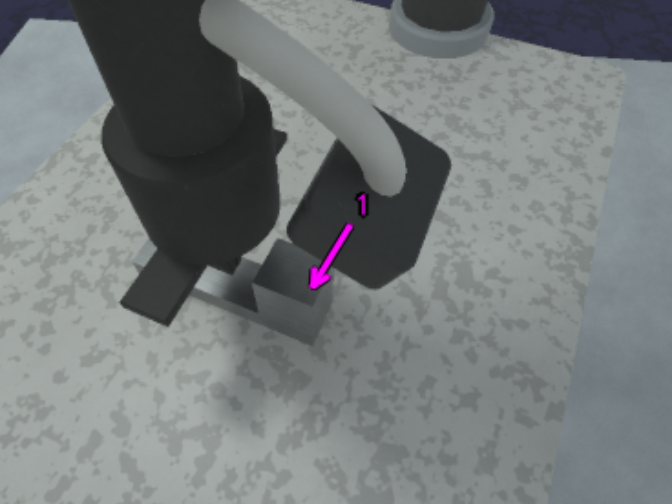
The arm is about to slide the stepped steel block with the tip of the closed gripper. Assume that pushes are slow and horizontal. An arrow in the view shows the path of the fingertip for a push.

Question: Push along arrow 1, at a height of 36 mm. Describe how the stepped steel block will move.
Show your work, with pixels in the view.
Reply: The push goes from (349, 226) to (313, 285).
In the view, it goes mostly down.
The center of mass is at (254, 284). Projected to the push's height, it's at (251, 269).
The push's line passes right of the center of mass.
Pushing down, right of the center of mass, turns it clockwise.
Answer: It slides, and turns clockwise by about 20° (seen from above).
